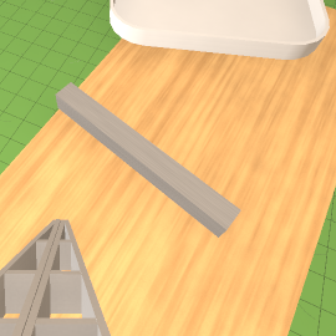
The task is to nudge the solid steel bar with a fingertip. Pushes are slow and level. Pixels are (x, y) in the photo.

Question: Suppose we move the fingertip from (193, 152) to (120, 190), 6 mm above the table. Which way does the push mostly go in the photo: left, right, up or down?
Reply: left

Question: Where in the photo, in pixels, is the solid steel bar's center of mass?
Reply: (137, 152)

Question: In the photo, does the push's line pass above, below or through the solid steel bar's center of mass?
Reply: Below it

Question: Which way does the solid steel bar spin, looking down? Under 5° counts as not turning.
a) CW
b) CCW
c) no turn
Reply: a
